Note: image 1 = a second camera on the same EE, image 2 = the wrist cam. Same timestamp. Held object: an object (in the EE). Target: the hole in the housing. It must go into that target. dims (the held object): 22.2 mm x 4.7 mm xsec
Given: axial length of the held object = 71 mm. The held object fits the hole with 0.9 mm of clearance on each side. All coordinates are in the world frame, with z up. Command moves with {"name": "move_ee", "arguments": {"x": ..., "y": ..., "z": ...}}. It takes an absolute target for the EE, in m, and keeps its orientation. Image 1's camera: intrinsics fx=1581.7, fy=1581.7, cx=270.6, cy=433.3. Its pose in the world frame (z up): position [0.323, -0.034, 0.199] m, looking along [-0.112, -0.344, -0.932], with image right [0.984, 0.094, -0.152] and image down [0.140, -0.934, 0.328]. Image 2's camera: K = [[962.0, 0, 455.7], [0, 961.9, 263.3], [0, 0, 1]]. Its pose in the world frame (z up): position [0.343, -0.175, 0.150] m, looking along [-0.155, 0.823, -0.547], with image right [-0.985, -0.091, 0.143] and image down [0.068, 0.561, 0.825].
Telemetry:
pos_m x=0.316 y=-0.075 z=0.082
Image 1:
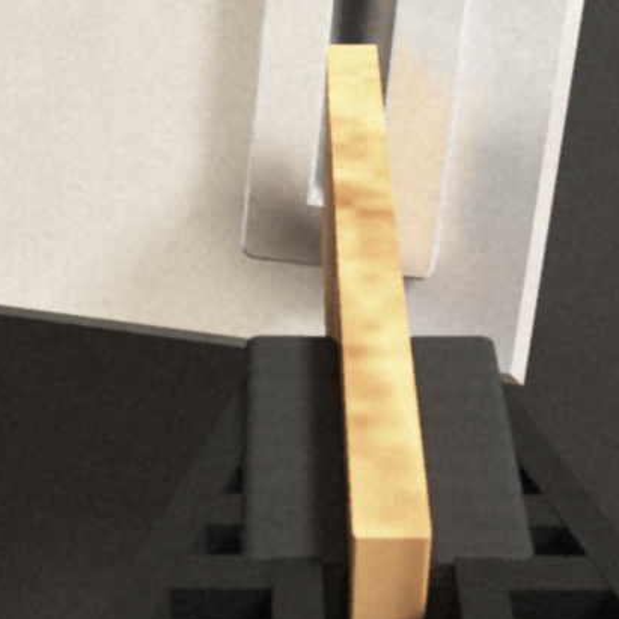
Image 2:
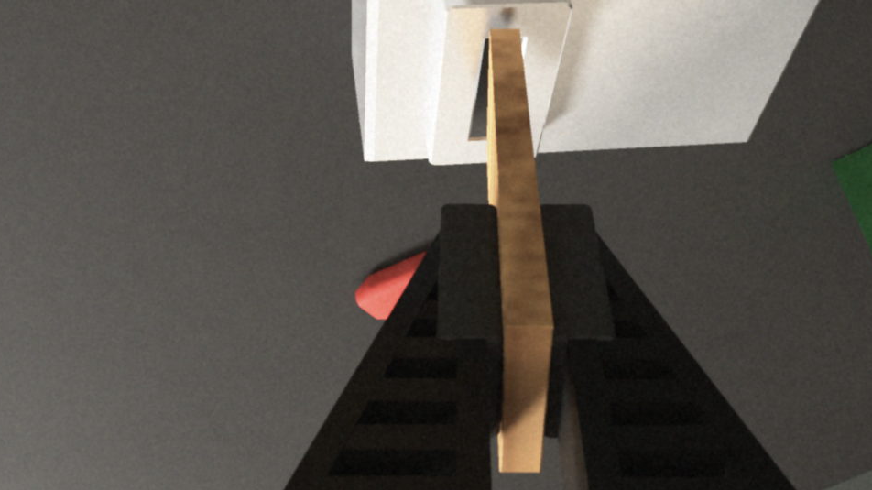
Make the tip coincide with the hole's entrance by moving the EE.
{"name": "move_ee", "arguments": {"x": 0.316, "y": -0.070, "z": 0.077}}
